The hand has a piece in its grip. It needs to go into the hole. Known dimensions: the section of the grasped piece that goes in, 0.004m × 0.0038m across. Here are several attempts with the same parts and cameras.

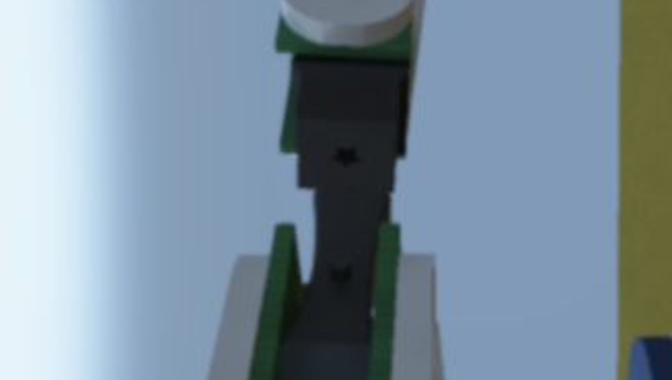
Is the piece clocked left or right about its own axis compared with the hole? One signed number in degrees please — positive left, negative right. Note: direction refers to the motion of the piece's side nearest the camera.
1
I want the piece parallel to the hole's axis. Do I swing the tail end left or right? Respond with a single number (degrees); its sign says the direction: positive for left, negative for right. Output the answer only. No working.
-2
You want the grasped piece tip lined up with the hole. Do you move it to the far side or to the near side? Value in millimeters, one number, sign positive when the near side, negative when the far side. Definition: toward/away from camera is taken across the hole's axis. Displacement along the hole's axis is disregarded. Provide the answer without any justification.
-3

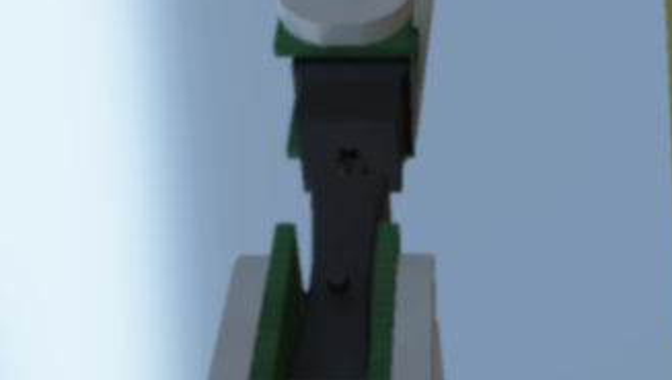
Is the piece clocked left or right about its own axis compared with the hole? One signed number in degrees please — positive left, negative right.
0
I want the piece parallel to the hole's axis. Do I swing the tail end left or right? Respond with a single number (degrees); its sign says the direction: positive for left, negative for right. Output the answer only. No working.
0
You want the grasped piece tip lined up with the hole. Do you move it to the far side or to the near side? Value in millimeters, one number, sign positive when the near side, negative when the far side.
-7

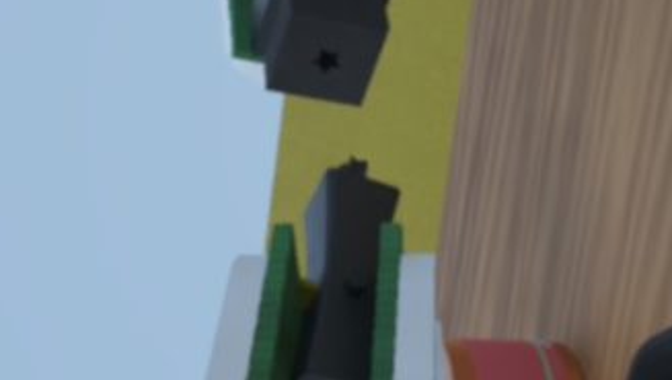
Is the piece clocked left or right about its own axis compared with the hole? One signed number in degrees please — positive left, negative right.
-5
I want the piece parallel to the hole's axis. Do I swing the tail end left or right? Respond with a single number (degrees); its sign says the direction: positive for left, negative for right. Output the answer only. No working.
-9
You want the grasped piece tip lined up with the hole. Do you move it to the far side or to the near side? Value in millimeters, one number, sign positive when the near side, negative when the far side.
5

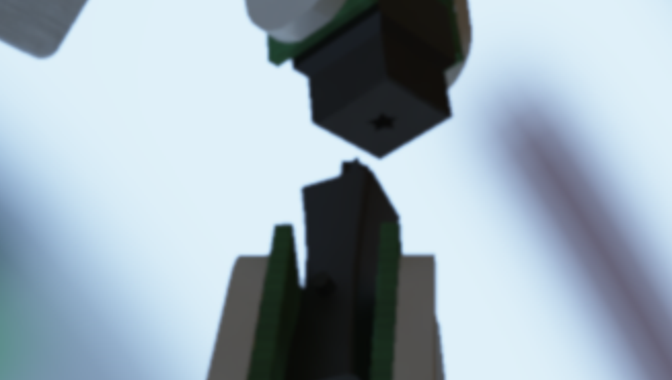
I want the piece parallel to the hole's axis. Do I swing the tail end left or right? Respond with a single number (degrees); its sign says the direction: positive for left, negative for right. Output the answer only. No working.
-8
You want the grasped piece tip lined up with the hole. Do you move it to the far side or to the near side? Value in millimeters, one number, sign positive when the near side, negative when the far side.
-6

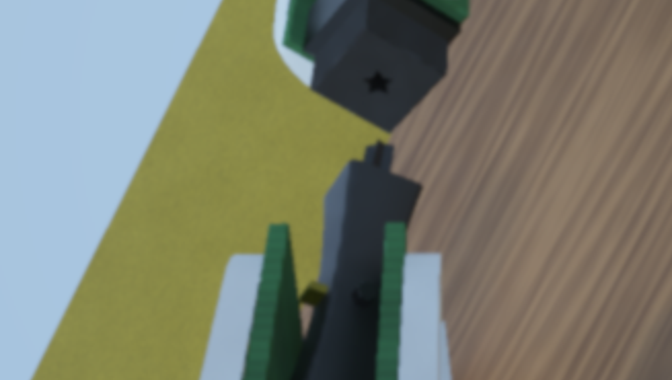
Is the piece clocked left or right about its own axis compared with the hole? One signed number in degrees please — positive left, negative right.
11
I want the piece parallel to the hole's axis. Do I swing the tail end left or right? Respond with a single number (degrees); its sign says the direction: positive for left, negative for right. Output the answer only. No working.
-5
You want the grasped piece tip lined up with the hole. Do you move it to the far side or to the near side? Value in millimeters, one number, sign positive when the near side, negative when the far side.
-4

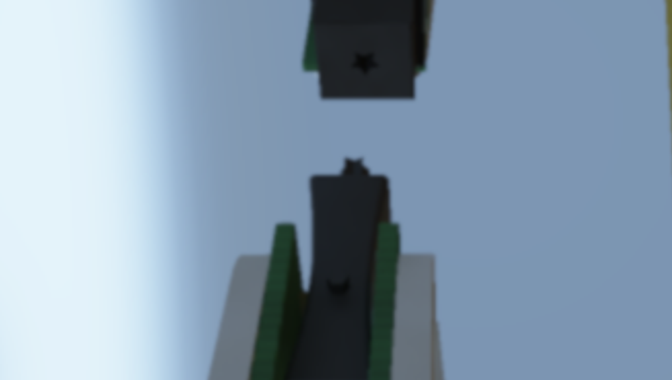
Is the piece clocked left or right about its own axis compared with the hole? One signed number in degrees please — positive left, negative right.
0
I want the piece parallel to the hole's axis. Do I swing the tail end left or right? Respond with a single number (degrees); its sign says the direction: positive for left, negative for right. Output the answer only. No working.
0
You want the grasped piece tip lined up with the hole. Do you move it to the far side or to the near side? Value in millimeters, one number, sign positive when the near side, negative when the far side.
0

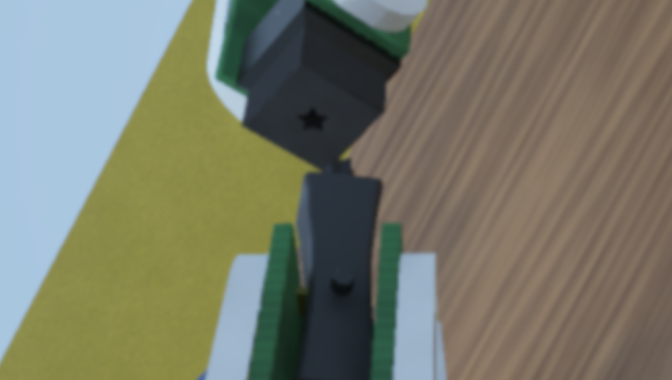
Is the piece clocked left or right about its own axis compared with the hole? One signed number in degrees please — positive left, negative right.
28
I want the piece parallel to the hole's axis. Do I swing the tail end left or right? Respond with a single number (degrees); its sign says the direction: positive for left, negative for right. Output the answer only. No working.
2
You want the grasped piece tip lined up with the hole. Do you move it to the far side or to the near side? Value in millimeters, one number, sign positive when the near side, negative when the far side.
-1

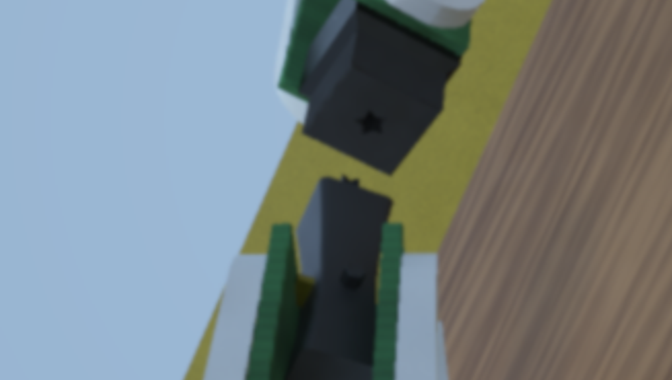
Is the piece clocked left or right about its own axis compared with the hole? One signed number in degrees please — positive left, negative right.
8
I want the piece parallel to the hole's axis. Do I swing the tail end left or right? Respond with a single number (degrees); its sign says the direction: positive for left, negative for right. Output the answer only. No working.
3
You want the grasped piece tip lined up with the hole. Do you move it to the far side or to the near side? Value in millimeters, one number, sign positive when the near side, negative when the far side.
6
